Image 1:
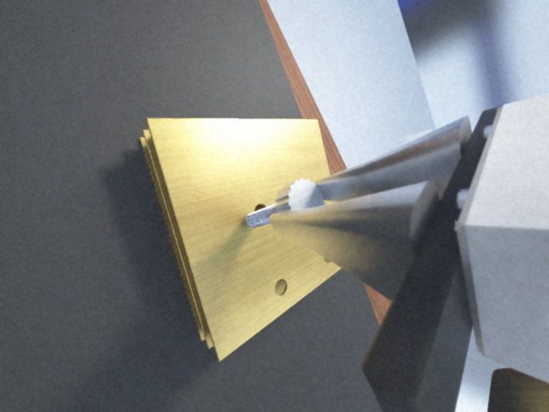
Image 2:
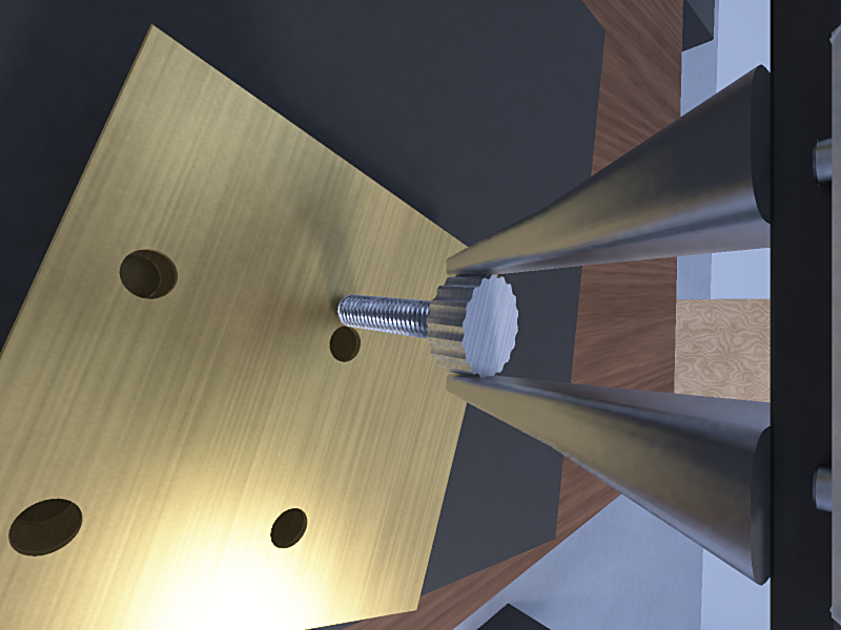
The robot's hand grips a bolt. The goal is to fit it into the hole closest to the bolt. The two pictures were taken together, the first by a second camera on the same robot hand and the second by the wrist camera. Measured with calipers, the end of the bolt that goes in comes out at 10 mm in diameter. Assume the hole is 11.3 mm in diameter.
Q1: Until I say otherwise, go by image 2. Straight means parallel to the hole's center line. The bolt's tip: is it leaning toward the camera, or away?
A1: toward
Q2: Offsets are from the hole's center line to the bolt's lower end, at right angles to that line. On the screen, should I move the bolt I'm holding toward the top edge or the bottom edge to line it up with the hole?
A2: bottom
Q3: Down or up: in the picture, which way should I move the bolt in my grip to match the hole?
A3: down
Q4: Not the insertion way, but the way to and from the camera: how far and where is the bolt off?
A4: 1 mm too close to the camera
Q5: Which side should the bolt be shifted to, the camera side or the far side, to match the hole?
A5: The far side, 1 mm.
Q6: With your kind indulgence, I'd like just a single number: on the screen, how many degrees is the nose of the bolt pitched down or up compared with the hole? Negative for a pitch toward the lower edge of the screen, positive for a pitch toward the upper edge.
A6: +3°
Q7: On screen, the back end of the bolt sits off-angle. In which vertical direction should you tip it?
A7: Up
